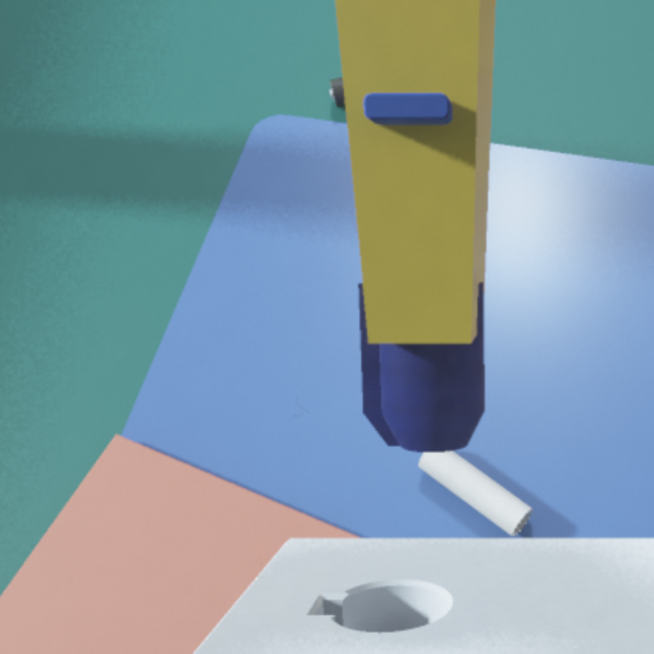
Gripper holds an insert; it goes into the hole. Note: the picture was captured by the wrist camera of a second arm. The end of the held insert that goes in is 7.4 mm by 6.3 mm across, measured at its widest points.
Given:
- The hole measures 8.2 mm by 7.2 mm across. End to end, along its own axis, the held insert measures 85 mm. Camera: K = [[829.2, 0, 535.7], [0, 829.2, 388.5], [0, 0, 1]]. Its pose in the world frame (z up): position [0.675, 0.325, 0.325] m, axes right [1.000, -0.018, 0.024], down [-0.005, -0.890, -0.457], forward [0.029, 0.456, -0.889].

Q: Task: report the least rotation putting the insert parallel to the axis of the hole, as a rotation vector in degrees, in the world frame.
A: [0, 0, 0]
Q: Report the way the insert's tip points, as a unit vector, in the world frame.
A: [0.00, -0.80, -0.60]
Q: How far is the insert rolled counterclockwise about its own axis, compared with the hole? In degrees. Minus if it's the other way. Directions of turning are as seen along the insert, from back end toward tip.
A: 0
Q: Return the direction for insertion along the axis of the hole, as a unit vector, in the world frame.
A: [0.00, -0.80, -0.60]
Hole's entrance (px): x=391, y=604
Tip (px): x=434, y=444
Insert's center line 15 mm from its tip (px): x=429, y=196
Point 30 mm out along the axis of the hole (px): x=374, y=108
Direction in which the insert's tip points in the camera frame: [0.00, 0.98, 0.17]
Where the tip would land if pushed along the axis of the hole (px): x=437, y=598
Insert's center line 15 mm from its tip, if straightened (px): x=429, y=196
